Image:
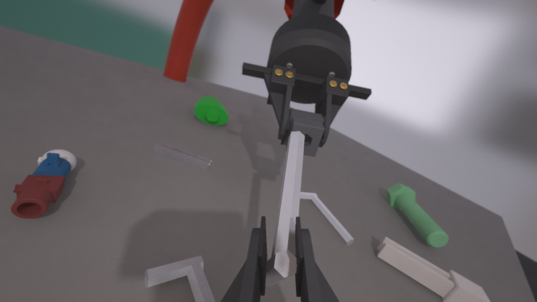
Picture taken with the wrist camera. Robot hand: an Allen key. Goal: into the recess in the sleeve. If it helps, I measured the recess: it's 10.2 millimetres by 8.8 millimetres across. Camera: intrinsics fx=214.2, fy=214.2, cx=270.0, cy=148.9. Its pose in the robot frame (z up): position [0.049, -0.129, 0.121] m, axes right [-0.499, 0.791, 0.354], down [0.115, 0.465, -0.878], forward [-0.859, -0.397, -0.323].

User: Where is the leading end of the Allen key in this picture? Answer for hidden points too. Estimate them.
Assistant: (296, 135)
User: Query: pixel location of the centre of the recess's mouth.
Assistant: (304, 140)
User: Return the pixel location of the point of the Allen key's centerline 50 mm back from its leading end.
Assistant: (287, 217)
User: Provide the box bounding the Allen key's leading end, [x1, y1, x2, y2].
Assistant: [290, 131, 303, 140]
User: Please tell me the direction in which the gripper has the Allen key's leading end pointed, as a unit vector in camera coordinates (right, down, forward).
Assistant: [0.16, -0.74, 0.65]
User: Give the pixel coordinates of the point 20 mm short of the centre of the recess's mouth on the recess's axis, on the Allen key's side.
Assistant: (308, 156)
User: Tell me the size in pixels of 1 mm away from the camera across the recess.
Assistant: 1.4
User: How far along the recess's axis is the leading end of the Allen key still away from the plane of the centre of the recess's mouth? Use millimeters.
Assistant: 11.9 mm
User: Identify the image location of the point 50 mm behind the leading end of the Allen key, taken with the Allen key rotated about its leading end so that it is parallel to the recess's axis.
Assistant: (305, 192)
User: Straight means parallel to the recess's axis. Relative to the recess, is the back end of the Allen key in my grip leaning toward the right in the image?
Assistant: No
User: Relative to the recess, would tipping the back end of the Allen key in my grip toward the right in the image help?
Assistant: Yes
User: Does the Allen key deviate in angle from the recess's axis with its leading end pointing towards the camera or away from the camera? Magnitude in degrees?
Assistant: Towards, 18°
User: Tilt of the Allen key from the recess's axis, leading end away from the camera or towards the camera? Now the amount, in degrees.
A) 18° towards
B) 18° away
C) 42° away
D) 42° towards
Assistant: A
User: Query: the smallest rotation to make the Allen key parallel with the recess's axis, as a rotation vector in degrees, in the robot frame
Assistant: [11, -18, 0]
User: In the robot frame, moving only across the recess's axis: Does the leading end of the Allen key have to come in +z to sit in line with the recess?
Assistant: No
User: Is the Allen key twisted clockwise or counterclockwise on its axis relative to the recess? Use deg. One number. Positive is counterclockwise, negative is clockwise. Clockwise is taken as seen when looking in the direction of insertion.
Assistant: -5
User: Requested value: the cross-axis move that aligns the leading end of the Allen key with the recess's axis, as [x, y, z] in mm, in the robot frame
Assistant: [-5.9, 7.3, -6.0]
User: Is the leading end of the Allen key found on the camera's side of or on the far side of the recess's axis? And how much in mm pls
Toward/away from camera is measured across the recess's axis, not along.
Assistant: Camera's side, 10.3 mm
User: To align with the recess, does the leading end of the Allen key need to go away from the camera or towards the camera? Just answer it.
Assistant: Away
